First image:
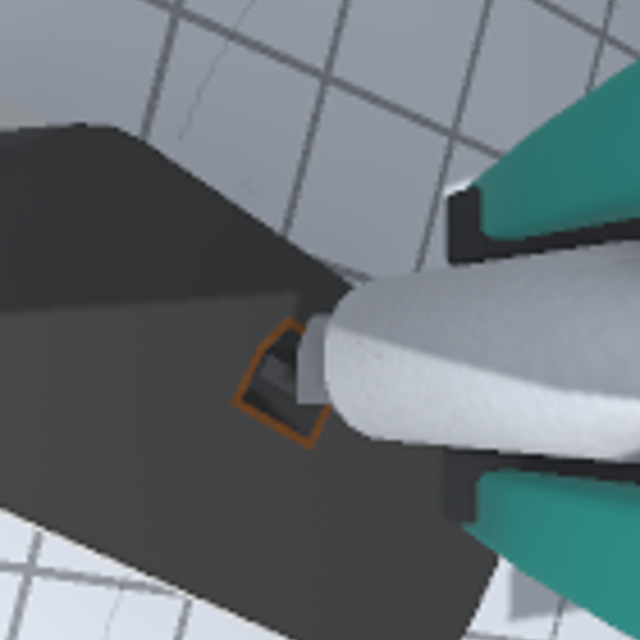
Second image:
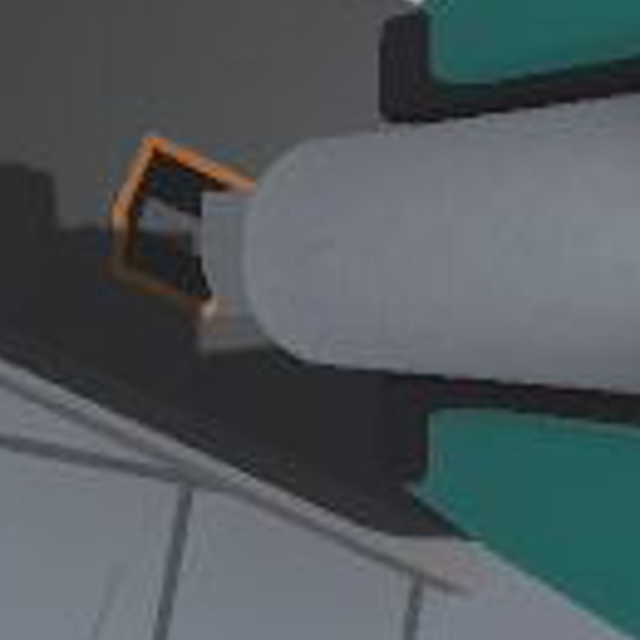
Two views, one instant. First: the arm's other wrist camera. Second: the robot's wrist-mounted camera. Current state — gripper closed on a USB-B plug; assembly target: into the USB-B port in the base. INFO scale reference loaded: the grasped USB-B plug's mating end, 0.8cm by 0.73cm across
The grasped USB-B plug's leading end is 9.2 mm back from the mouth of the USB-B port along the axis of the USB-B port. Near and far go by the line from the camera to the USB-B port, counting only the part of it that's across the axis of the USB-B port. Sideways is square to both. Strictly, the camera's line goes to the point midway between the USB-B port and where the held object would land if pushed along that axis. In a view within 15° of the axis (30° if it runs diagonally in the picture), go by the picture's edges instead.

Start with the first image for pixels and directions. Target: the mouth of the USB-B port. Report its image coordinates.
(293, 380)
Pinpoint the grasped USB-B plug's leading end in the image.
(338, 360)
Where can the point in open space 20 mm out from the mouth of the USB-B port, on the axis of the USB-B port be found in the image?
(439, 414)
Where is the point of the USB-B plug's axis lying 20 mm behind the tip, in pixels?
(465, 357)
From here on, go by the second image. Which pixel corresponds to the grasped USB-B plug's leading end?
(259, 254)
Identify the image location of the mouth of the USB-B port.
(189, 230)
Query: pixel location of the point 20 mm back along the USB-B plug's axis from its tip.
(439, 250)
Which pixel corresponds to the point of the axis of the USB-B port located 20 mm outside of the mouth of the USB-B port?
(275, 174)
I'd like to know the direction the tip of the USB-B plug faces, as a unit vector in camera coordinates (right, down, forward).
[-0.37, -0.01, 0.93]
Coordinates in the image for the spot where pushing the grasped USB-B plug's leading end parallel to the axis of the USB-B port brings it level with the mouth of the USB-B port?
(220, 274)
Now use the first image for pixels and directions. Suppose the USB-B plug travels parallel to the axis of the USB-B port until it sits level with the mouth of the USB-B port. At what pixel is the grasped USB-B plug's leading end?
(277, 348)
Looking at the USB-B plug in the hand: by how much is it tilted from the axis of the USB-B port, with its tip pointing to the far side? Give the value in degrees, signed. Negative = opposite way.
12
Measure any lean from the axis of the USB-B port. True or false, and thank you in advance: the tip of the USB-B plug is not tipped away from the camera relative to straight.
False
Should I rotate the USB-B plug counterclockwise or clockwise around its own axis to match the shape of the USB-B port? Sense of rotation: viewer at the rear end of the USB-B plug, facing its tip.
clockwise
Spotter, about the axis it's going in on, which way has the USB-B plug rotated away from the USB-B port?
Counterclockwise
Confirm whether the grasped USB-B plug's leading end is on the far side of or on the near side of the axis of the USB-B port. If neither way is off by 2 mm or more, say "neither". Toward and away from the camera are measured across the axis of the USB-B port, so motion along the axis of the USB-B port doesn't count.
near side
